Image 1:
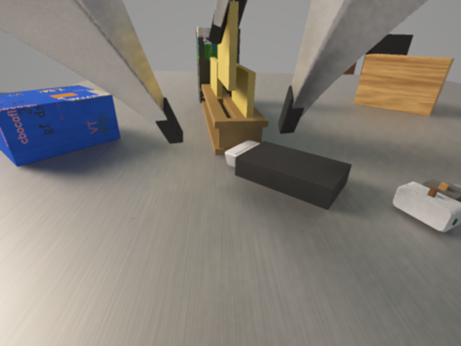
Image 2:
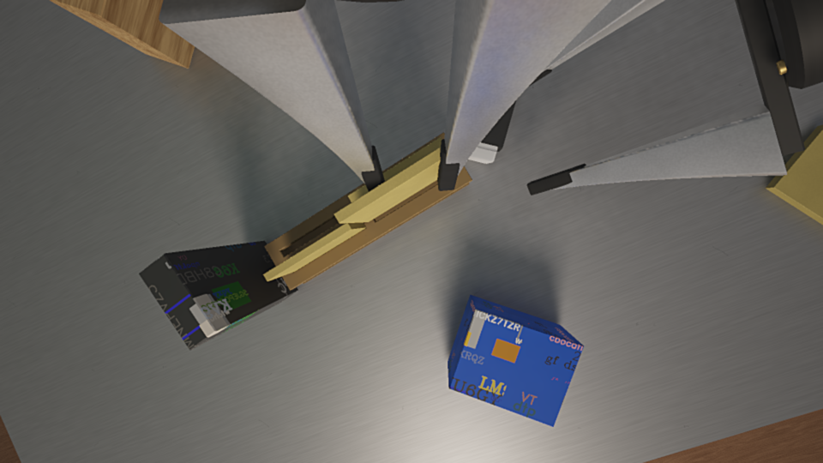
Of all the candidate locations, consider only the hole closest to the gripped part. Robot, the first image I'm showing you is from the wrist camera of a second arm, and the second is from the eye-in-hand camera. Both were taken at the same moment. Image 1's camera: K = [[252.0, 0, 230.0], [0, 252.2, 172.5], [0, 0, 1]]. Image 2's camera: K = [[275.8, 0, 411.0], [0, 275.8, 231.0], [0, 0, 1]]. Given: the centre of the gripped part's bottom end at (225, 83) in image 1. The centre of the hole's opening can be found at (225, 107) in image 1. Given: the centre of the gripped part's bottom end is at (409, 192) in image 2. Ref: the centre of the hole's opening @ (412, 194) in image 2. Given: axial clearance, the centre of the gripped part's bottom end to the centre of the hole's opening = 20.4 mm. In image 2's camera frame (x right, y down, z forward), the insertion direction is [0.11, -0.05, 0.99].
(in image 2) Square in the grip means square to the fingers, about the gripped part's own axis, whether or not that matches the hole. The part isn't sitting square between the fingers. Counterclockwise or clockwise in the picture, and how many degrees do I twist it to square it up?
Clockwise, 26°
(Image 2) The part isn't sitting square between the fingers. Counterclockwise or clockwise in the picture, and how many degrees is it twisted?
Counterclockwise, 26°
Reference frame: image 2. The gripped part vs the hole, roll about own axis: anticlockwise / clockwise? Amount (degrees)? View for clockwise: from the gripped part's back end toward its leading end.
0 degrees
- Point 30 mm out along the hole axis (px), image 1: (225, 71)
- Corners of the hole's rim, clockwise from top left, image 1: (217, 98), (223, 98), (235, 117), (227, 118)
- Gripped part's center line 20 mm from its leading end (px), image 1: (225, 57)
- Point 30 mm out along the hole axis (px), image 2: (407, 190)
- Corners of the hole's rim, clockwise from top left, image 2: (371, 215), (450, 166), (454, 173), (375, 222)
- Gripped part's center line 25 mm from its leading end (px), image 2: (404, 188)
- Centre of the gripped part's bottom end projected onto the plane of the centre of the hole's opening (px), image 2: (412, 194)
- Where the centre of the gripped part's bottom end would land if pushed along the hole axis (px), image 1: (225, 107)
